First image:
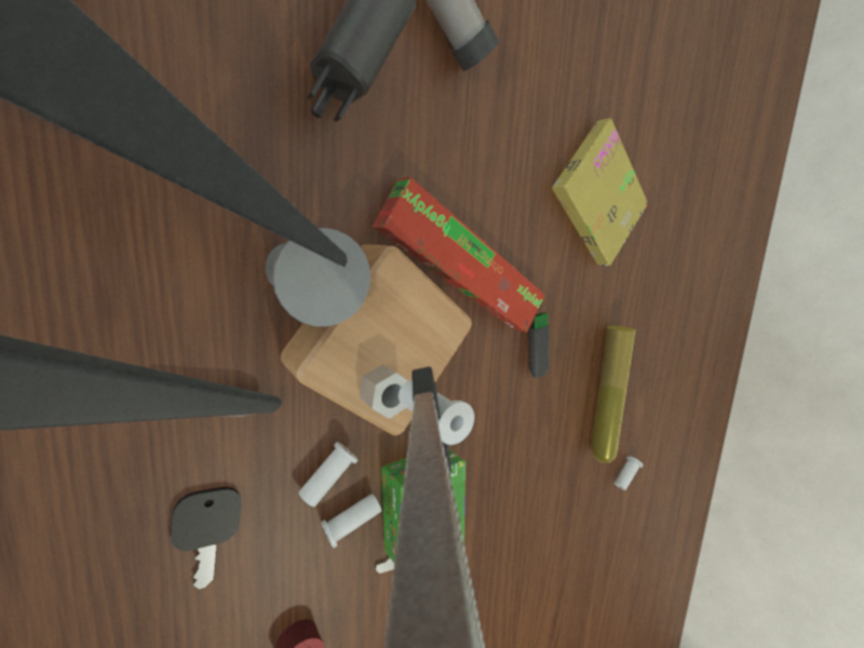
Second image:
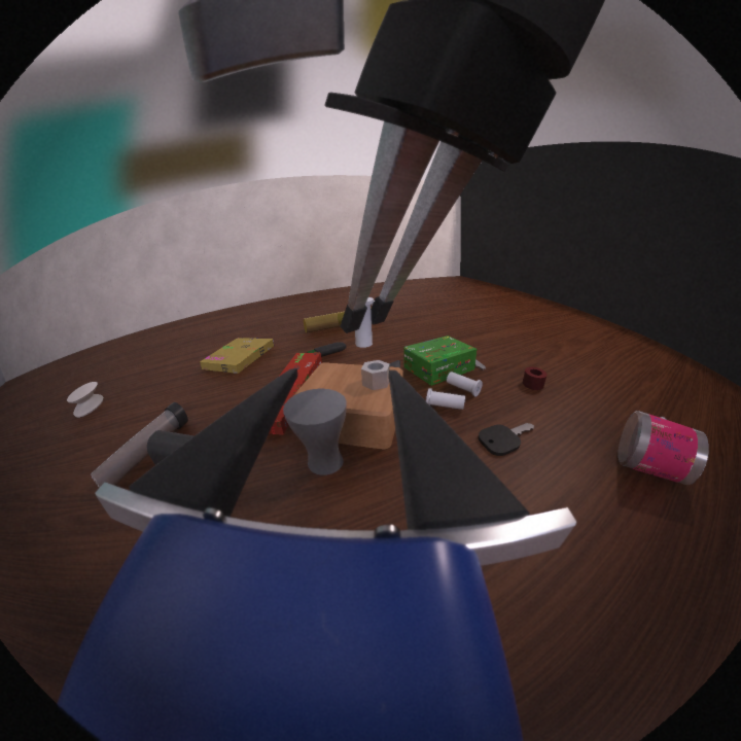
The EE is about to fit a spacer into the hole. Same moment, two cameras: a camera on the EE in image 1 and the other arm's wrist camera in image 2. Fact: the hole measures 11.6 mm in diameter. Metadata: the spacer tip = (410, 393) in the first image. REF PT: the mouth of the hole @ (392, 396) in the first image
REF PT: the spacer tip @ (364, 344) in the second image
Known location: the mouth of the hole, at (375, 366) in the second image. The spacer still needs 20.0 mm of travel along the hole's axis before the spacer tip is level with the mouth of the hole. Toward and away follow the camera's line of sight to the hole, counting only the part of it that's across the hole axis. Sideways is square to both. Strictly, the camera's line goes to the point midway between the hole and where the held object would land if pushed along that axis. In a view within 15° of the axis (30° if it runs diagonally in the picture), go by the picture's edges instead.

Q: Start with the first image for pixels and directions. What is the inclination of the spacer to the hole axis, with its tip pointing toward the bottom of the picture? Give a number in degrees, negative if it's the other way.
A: 0

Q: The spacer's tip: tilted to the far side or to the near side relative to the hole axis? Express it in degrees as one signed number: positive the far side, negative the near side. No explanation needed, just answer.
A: 0

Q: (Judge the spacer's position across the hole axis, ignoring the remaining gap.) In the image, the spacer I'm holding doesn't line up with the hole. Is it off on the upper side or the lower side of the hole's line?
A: upper

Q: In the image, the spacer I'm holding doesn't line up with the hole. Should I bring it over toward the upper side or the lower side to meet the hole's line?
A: lower

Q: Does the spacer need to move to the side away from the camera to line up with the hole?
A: Yes

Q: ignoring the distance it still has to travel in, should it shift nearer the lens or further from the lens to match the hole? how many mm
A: further from the lens, 8 mm
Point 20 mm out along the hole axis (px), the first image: (415, 412)
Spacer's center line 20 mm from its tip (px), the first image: (439, 411)
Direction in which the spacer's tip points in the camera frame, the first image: [-0.55, -0.20, 0.81]
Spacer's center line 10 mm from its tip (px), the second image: (363, 330)
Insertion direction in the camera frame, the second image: [0.04, 0.89, 0.46]
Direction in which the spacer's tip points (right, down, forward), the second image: [0.04, 0.89, 0.46]
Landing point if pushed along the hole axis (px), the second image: (365, 370)
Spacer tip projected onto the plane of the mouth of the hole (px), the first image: (387, 377)

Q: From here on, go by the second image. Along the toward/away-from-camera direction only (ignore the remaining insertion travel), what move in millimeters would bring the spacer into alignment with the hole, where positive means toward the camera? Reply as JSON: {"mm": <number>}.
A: {"mm": -6}

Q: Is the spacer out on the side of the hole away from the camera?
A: No
